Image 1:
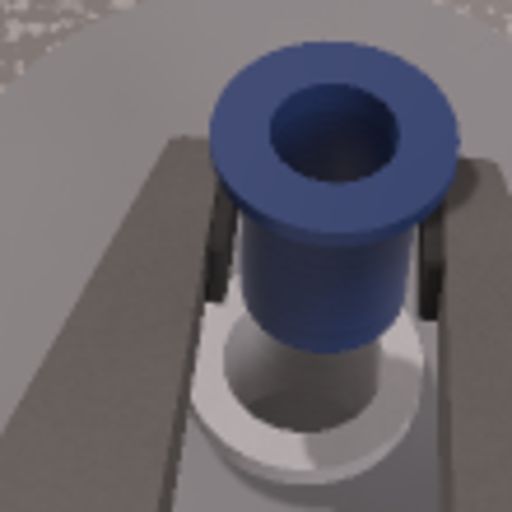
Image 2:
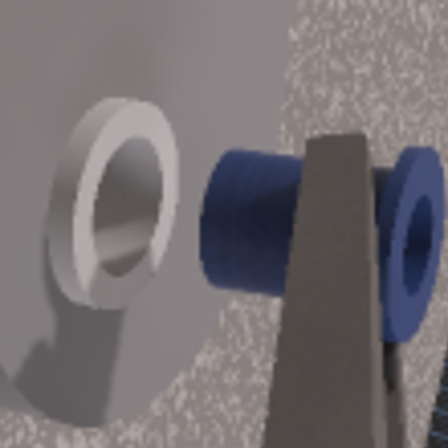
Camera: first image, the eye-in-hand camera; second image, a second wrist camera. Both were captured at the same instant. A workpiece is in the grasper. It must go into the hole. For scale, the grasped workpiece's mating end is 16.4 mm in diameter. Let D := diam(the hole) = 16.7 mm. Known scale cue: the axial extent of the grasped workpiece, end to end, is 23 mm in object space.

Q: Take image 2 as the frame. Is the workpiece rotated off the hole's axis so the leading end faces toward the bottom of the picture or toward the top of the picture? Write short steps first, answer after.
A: Leading end at x=228, y=218
20 mm back along its center line: x=392, y=241
If it were straight, that would be at x=389, y=249
The difference has a component of 7.9 px toward the top of the picture
At about 8.93 px/mm, that's 7.9 / 8.93 = 0.9 mm
Its back end leans asin(0.9 / 20) = 3° that way, so its leading end points toward the bottom of the picture
=> down
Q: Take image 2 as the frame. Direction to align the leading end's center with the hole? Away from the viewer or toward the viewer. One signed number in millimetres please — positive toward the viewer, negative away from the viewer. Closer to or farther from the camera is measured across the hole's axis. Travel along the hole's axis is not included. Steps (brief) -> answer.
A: Image 2: leading end at x=228, y=218, hole at x=128, y=206
Image 1: leading end at x=323, y=282, hole at x=303, y=359
Let g be the gap along the axis, d the offset away from image 2's camera, and s the offset downward in image 2
s ≈ -0.8 mm
In image 2 it looks 11.4 mm out along the axis: 0.89 g + 0.46 d = 11.4
In image 1 it looks 1.4 mm across the axis (right is positive): 0.78 d + 0.62 s = 1.4
Solving: g = 11.6 mm, d = 2.4 mm
=> +2.4
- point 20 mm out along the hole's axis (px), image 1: x=311, y=253
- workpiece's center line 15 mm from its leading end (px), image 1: x=330, y=188
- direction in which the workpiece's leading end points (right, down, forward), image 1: [-0.02, 0.66, 0.75]
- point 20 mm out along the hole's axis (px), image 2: x=285, y=236
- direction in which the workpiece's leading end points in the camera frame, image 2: [-0.95, -0.14, 0.28]
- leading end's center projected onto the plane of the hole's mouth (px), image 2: x=139, y=201
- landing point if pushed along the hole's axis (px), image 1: x=318, y=342
